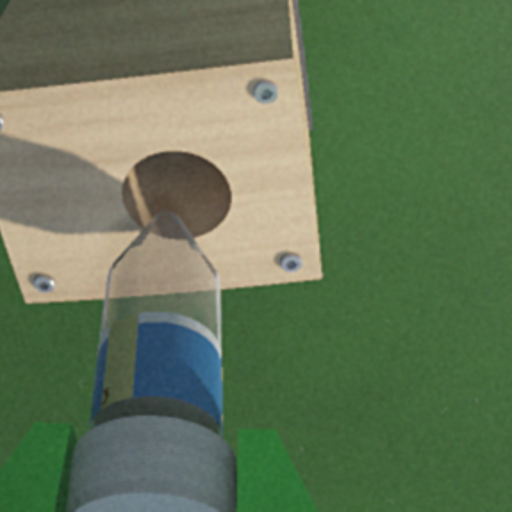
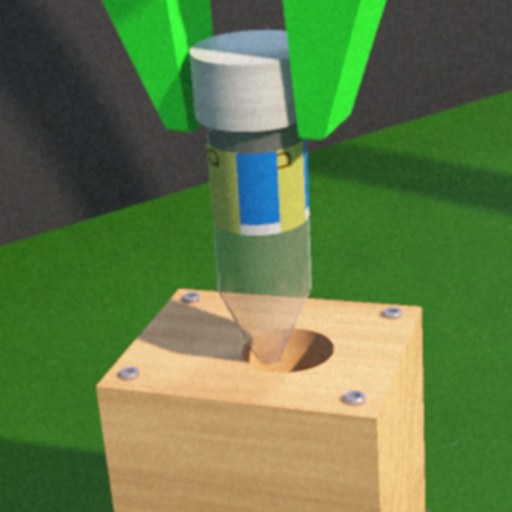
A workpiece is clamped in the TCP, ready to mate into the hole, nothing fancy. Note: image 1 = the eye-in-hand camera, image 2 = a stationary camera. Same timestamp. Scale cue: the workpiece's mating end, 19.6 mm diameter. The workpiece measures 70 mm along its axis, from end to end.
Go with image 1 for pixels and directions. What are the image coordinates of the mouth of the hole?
[176, 196]
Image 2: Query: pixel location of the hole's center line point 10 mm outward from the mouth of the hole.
[284, 309]
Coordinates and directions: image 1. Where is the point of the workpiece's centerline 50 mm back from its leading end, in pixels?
[156, 430]
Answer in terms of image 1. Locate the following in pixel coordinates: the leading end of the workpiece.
[166, 220]
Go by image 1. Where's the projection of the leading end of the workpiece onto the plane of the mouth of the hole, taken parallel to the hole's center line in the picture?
[166, 219]
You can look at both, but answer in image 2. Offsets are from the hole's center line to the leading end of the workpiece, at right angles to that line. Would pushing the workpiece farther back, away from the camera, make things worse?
No
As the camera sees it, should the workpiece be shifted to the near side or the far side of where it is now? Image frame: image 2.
the far side
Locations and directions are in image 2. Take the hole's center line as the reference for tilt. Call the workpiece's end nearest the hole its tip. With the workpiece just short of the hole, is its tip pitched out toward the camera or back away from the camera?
Back away from the camera
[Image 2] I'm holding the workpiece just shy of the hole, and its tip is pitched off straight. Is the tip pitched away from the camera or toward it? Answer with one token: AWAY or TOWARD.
AWAY
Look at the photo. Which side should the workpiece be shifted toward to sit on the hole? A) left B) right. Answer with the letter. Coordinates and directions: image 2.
B
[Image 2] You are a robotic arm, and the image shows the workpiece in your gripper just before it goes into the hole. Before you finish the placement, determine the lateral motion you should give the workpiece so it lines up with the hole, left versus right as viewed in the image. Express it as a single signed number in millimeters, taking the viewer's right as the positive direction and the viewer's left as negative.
+4.3 mm
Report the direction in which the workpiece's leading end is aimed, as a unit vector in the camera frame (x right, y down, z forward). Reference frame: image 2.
[0.09, 0.90, 0.42]
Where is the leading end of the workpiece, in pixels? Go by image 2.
[268, 358]
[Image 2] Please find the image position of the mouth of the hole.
[287, 349]
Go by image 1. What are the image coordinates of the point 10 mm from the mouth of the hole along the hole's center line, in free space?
[172, 229]
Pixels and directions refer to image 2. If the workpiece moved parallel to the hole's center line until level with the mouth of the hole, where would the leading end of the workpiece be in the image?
[268, 359]
